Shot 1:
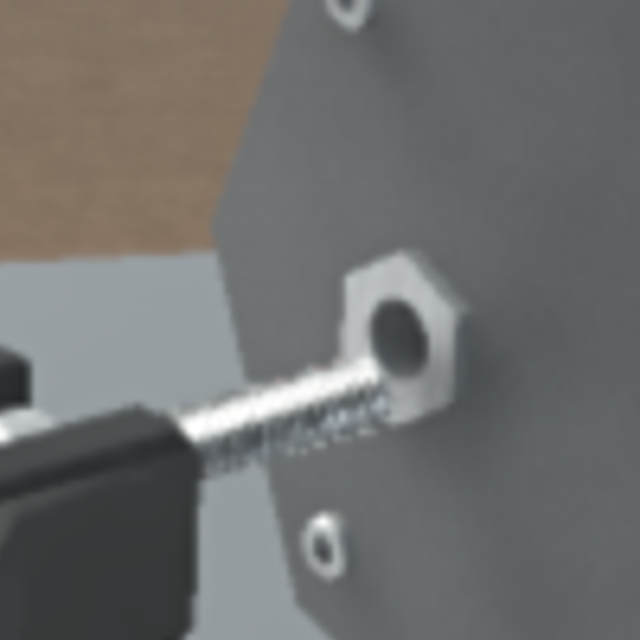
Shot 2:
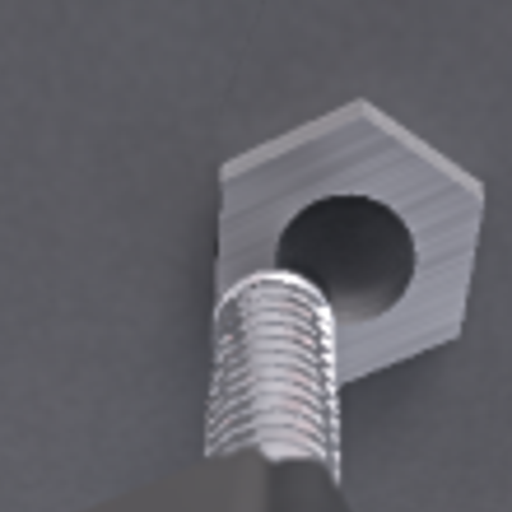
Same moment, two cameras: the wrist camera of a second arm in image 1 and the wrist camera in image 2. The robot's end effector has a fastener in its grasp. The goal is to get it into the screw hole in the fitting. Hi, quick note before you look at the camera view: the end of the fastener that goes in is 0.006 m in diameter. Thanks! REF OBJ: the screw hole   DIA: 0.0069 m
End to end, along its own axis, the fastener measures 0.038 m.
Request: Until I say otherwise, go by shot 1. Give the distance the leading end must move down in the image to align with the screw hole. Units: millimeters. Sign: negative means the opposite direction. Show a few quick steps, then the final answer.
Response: Leading end at (368,392), screw hole at (398,338)
Gap along the axis ≈ 3.0 mm
Pushed straight in, it lands at (395,384)
Its miss has a component of 43.1 px down in the image
Scale that way ≈ 12.72 px/mm
Offset = 43.1 / 12.72 = 3.4 mm
So: -3.4
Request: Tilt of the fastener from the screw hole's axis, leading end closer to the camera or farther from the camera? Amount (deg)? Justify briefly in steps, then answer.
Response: If it were straight, the fastener would be seen about 48° from end-on
It's seen about 48° from end-on
Its tail end leans 48 - 48 = 0°
So: 0°
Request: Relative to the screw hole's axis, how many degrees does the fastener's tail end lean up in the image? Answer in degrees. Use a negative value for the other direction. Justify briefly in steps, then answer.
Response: Leading end at (368,392)
10 mm back along its center line: (274,419)
If it were straight, that would be at (274,419)
The difference has a component of 0.0 px up in the image
At about 13.16 px/mm, that's 0.0 / 13.16 = 0.0 mm
Its tail end leans asin(0.0 / 10) = 0° that way
So: 0
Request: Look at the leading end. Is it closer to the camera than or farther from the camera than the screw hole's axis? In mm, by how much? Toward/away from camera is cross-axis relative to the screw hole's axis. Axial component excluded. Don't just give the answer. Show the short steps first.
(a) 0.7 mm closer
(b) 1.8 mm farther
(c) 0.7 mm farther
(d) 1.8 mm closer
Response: Shot 1: leading end at (368,392), screw hole at (398,338)
Shot 2: leading end at (273,324), screw hole at (345,262)
Let g be the gap along the axis, d the offset away from shot 1's camera, and s the offset downward in shot 1
s ≈ 3.4 mm
In shot 1 it looks 3.4 mm out along the axis: 0.74 g + 0.67 d - 0.01 s = 3.4
In shot 2 it looks 2.6 mm out along the axis: 0.5 g - 0.59 d + 0.64 s = 2.6
Solving: g = 3.0 mm, d = 1.8 mm
So: b
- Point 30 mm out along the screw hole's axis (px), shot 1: (105,419)
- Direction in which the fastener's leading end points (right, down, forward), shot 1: [0.71, -0.11, 0.69]
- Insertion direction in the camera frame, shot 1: [0.71, -0.11, 0.69]
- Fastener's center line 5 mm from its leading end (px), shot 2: (272,384)
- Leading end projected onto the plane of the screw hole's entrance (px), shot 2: (273,291)
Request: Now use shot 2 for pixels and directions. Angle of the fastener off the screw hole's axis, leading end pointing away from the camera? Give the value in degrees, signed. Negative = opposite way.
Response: 0
